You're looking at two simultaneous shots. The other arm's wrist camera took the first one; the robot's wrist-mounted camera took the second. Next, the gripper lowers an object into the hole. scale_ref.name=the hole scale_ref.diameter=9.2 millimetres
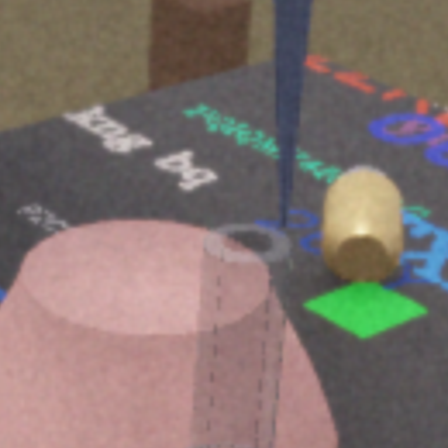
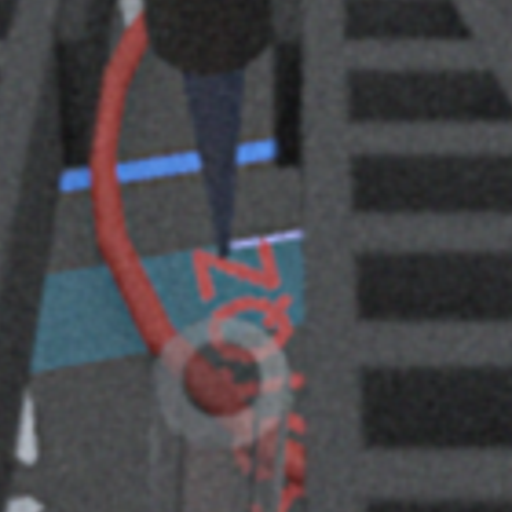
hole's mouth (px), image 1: (248, 242)
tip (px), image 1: (283, 226)
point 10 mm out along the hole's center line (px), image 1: (252, 190)
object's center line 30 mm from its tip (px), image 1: (290, 49)
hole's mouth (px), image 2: (221, 378)
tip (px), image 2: (223, 253)
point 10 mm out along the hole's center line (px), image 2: (224, 323)
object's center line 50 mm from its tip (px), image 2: (210, 2)
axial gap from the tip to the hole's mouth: 8 mm
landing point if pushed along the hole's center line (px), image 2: (221, 295)
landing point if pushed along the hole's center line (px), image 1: (280, 266)
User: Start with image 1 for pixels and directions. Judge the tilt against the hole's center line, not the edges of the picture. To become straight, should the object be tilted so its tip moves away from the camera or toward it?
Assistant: It should be tilted so its tip moves away from the camera.
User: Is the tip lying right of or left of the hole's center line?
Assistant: right
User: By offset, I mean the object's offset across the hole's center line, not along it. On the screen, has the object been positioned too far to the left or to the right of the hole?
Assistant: It has been positioned too far to the right.
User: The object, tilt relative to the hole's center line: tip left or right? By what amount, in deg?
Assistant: right, 2.6 degrees
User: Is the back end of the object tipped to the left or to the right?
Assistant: left
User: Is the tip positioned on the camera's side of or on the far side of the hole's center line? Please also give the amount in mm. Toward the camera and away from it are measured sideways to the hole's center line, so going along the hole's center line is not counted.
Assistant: camera's side, 9 mm
